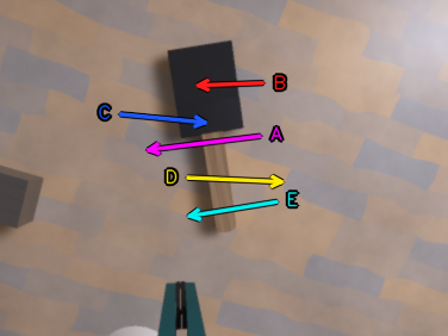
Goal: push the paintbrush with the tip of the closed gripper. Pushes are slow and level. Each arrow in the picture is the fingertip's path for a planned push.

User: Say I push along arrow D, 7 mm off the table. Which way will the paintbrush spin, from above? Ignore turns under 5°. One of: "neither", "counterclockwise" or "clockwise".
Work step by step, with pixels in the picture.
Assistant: The push goes from (187, 177) to (281, 181).
In the picture, it goes mostly right.
The center of mass is at (210, 123).
The push's line passes below the center of mass.
Pushing right, below the center of mass, turns it counterclockwise.
Answer: counterclockwise
